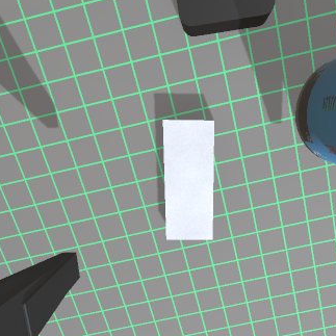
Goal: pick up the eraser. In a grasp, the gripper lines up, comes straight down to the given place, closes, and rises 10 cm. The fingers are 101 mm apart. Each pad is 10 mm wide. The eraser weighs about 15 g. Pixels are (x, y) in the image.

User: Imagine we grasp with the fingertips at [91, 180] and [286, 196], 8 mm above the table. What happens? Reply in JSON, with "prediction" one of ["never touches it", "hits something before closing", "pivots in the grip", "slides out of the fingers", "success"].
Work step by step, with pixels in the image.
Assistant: Way in: clear.
The fingers overlap it by 5 mm from their tips.
Width at the pads: 24 mm
Once gripped, the pads press on it head-on.
Weight: about 15 g
Center of mass: [190, 180], 4 mm horizontally from the middle of where it's gripped
The pads can hold that.
Answer: {"prediction": "success"}
